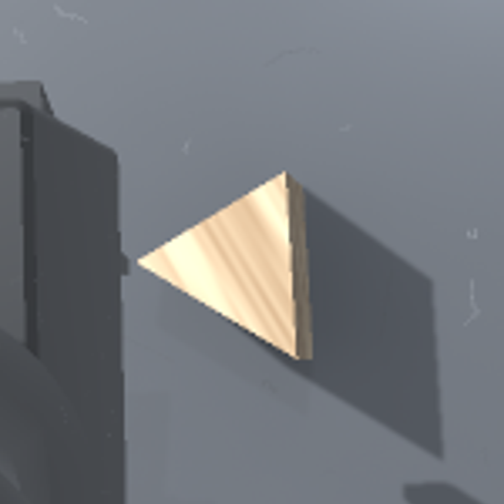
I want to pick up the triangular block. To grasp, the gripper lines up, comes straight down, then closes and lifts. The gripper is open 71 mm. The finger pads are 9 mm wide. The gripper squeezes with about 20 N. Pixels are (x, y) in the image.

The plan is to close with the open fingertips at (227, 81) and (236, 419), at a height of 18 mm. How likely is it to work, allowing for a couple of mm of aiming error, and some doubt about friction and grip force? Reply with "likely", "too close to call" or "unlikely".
too close to call
